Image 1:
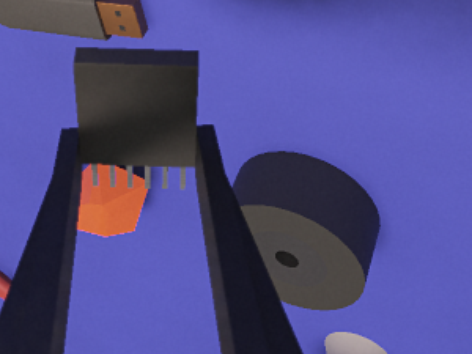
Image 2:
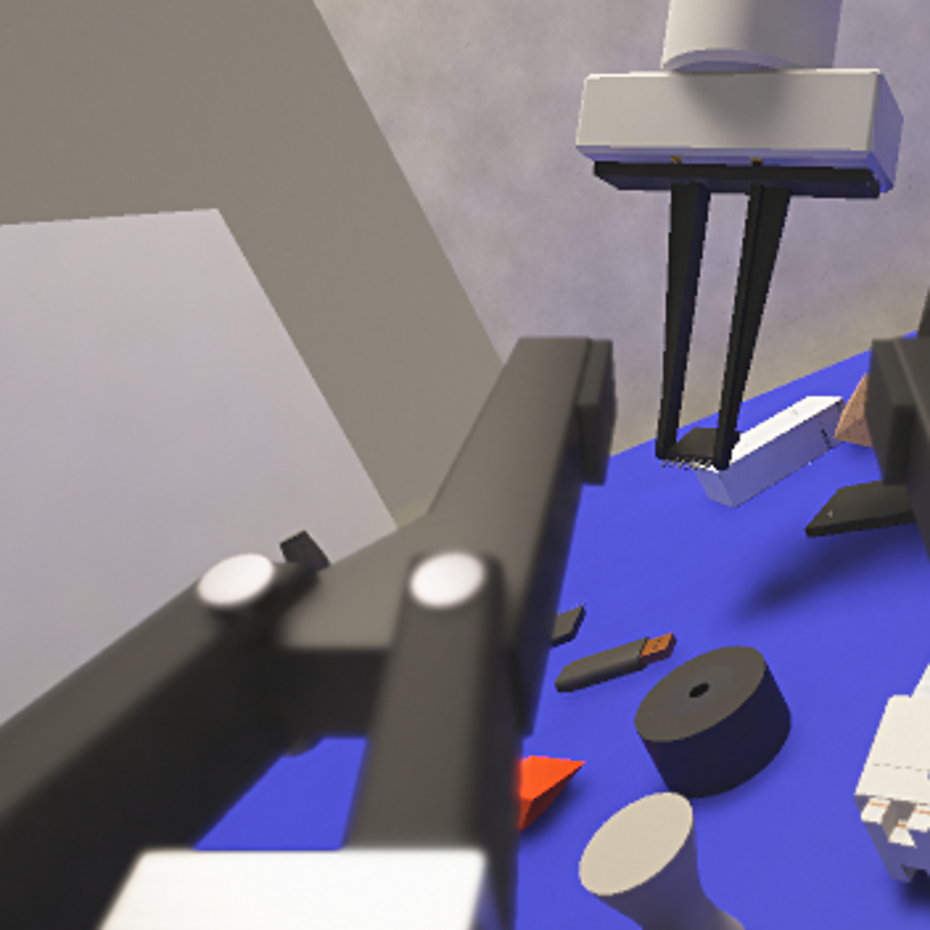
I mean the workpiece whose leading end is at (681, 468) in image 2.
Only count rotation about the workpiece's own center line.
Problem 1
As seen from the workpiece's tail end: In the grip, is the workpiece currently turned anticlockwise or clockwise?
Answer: clockwise
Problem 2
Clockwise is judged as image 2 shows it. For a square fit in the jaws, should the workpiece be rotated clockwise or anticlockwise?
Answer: clockwise
